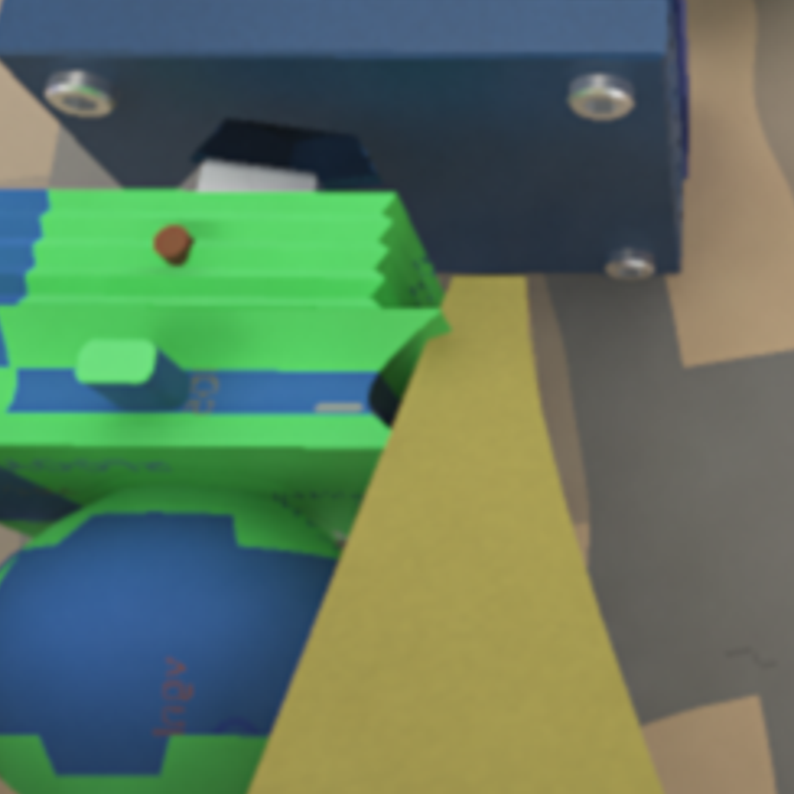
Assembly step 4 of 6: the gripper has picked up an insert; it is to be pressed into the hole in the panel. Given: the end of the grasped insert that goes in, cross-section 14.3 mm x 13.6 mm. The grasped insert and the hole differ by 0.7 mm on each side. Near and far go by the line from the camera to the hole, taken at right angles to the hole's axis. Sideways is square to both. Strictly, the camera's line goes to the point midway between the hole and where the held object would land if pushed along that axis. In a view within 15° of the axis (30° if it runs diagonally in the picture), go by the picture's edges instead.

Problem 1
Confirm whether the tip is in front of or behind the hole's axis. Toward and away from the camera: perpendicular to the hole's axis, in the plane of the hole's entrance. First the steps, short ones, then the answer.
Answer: Tip at (258, 193), hole at (288, 160)
Gap along the axis ≈ 6.0 mm
Pushed straight in, it lands at (269, 129)
Its miss has a component of 27.7 px toward the viewer
Scale that way ≈ 4.53 px/mm
Offset = 27.7 / 4.53 = 6.1 mm
Final answer: In front
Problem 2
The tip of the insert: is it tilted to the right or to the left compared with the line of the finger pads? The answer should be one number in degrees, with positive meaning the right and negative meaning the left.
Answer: 0
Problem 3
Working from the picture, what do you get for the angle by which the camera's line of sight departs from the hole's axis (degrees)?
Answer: 67°
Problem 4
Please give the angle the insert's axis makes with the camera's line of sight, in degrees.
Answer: 68°
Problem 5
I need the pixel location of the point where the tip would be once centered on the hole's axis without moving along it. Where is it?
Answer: (277, 221)
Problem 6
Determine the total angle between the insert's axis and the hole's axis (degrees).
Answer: 0°
